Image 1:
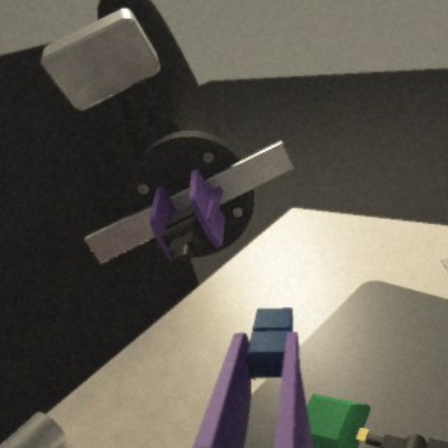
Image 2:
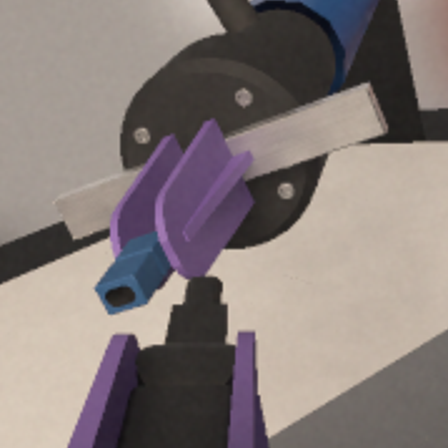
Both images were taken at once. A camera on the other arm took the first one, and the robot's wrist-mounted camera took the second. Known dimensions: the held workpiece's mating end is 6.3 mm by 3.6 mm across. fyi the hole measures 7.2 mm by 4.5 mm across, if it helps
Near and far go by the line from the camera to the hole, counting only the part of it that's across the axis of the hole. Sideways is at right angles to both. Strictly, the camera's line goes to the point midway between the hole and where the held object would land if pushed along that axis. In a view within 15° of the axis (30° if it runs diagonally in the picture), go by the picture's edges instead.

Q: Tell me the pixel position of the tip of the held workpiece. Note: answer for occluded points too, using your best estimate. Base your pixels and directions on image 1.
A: [181, 261]

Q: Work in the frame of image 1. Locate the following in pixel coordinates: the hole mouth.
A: [275, 318]

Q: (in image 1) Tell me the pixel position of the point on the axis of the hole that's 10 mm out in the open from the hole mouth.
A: [278, 302]

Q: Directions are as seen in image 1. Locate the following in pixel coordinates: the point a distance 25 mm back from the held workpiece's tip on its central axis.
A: [185, 238]

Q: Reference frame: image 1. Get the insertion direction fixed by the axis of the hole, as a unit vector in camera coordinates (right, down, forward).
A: [0.01, 0.34, -0.94]

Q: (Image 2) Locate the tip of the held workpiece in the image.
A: [204, 285]

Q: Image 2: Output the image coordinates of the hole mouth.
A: [120, 296]

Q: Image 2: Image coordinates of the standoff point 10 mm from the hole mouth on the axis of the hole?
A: [103, 321]

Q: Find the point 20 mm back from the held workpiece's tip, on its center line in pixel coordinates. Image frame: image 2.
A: [195, 348]

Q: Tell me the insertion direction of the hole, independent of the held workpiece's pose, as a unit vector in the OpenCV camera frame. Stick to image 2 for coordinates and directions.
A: [0.20, -0.38, 0.90]

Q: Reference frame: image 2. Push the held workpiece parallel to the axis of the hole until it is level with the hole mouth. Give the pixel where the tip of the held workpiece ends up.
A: [238, 221]

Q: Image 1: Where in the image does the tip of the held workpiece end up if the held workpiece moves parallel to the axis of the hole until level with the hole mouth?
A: [158, 297]

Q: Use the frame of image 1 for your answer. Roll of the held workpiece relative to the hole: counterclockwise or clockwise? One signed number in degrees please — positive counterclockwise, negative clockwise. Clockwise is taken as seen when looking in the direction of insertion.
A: -23

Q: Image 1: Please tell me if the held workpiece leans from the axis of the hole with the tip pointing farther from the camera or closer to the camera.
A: closer

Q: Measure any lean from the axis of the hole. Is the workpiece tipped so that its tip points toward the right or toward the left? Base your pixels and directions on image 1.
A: Its tip points toward the right.

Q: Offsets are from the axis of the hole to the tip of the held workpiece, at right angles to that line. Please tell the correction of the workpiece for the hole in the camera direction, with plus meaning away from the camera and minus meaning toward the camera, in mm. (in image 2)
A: +30.9 mm

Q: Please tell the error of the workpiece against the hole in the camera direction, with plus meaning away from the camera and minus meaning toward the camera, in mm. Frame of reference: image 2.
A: -30.9 mm
